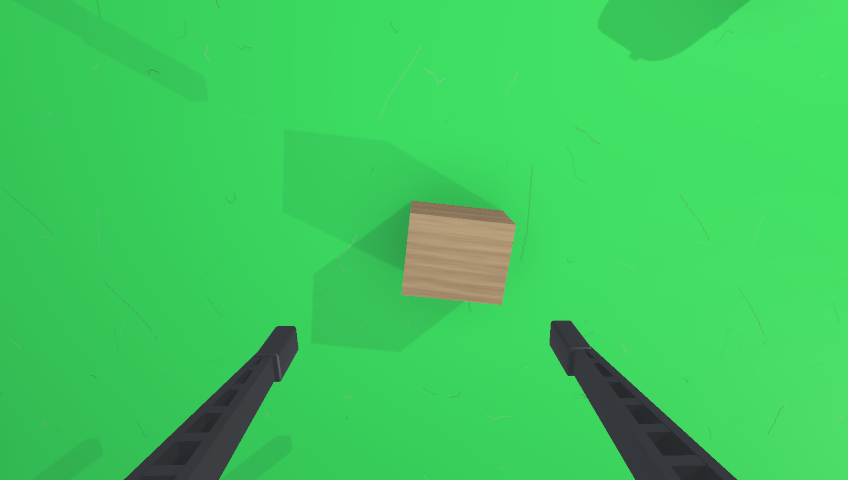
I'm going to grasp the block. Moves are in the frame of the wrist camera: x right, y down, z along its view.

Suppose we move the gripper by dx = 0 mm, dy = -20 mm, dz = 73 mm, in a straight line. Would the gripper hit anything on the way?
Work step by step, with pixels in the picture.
Path of the gripper's tip: (423, 335) to (423, 269)
Height above the table: 82 mm to 6 mm
Nothing is in the way.
Answer: No.

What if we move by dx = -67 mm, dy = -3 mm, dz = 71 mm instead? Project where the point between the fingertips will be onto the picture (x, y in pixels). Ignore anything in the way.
(303, 299)

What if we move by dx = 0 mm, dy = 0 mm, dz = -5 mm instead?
(423, 339)
